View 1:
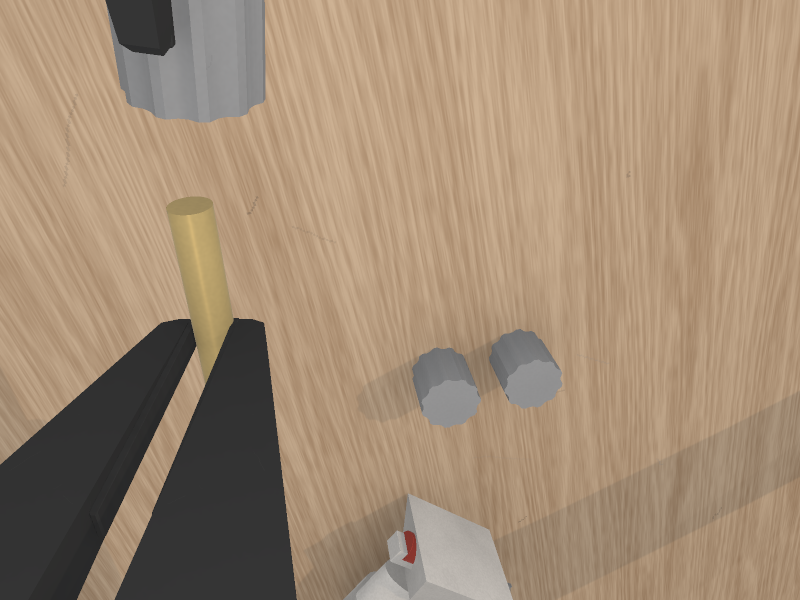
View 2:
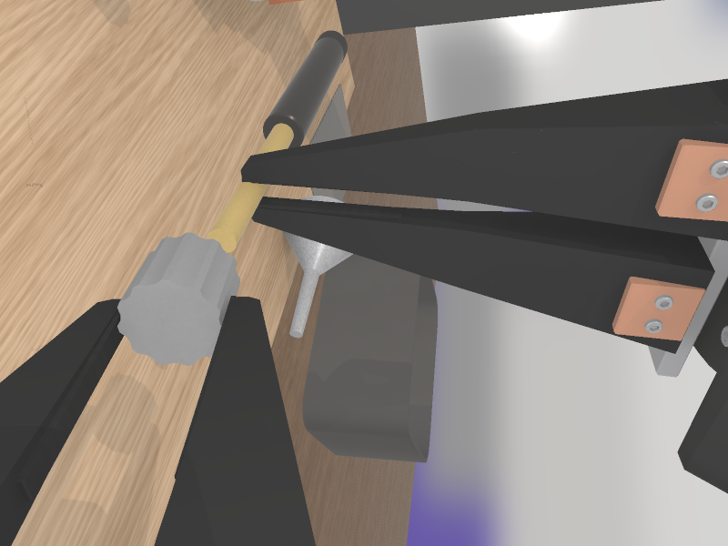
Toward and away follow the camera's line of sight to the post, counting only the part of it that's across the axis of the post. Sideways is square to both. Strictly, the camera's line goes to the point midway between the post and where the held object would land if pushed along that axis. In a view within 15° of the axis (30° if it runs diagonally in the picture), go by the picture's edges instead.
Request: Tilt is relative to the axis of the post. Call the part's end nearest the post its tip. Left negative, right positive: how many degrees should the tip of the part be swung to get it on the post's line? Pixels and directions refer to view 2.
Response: 4°
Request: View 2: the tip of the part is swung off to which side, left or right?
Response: left
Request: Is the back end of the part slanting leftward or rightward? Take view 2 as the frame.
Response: It slants rightward.
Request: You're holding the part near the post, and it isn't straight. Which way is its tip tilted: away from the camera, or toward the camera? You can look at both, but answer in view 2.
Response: away
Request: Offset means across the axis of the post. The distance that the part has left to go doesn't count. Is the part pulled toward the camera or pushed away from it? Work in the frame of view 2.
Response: pulled
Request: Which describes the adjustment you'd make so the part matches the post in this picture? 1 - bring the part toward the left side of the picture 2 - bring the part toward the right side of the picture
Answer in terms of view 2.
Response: 2
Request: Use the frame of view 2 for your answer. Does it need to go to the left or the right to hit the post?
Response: right
